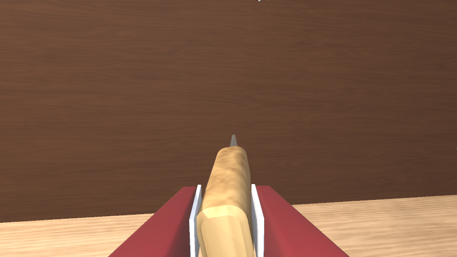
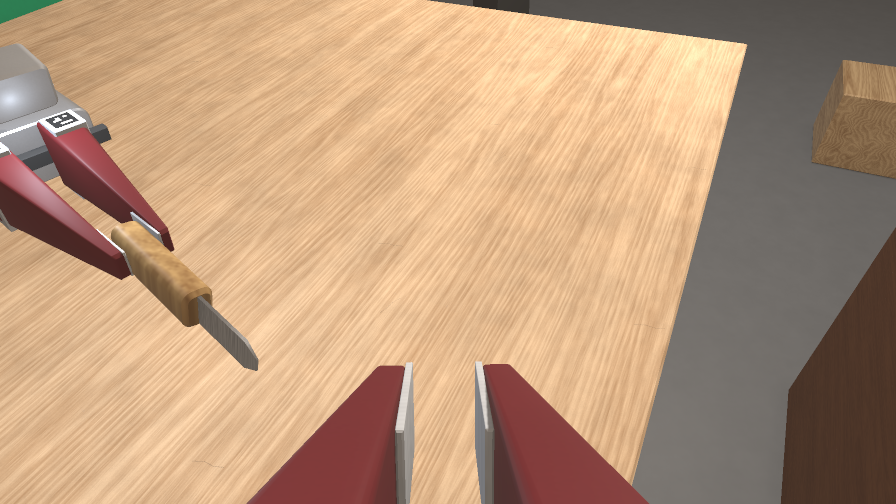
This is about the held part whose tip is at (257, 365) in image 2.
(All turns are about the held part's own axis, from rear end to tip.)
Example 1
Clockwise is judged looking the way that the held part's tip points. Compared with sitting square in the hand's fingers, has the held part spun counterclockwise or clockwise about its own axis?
counterclockwise
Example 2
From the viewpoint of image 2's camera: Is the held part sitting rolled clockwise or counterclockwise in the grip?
clockwise
